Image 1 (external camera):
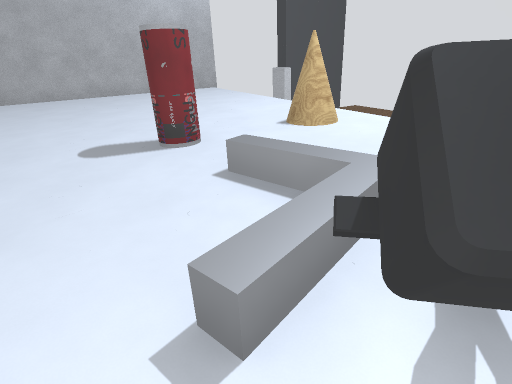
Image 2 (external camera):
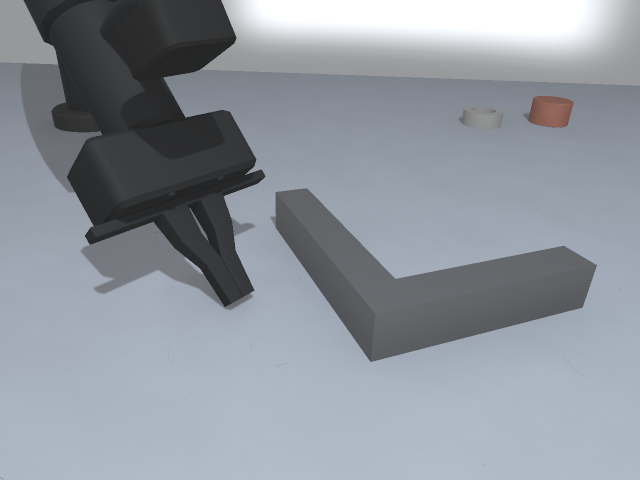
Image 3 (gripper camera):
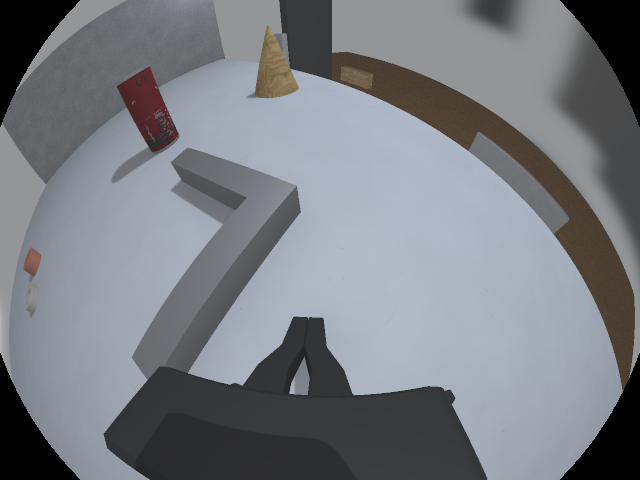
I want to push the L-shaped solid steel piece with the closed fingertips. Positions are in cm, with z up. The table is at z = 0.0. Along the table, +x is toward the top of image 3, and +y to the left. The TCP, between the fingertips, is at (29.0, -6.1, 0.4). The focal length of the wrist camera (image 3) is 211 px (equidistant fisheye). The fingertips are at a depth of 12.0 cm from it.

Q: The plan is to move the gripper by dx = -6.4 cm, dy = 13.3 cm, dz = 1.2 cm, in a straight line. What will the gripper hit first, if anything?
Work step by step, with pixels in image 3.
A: Path of the gripper's tip: (308, 323) to (124, 379)
Height above the table: 0.4 cm to 1.6 cm
After 7.3 cm, a finger hits the L-shaped solid steel piece at (187, 354).
Answer: The L-shaped solid steel piece

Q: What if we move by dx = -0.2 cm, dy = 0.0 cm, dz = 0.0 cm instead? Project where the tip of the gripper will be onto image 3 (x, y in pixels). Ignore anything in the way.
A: (308, 326)
